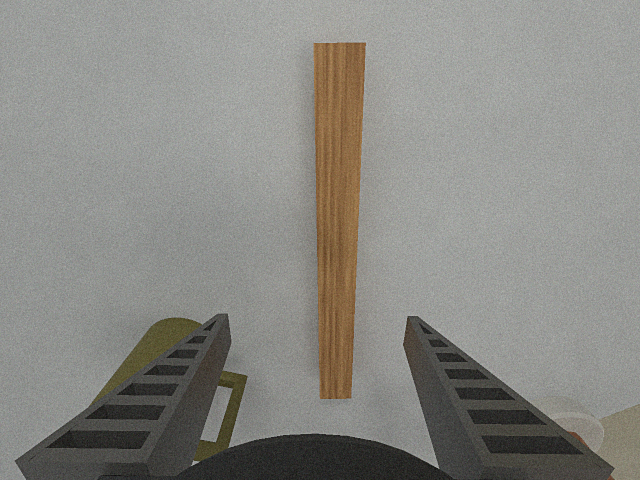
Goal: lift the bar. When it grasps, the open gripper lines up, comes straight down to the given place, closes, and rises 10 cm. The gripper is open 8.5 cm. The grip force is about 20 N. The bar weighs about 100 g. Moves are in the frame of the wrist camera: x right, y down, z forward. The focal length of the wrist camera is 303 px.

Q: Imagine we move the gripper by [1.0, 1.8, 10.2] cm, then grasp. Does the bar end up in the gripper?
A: Yes.

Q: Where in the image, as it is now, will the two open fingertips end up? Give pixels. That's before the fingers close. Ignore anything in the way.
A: [279, 313] and [382, 314]

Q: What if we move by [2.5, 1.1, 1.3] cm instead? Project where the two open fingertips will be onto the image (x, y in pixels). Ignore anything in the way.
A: [284, 341] and [445, 343]

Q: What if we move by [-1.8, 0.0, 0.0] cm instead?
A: [191, 328] and [367, 330]

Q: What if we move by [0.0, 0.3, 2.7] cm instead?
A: [243, 319] and [392, 321]

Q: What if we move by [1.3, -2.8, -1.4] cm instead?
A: [249, 273] and [442, 276]

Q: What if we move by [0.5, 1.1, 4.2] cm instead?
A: [258, 325] and [394, 327]

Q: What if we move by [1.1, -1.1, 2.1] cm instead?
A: [261, 298] and [414, 300]

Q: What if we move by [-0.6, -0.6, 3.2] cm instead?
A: [235, 302] and [379, 304]

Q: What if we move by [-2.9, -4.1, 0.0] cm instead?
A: [169, 243] and [344, 246]
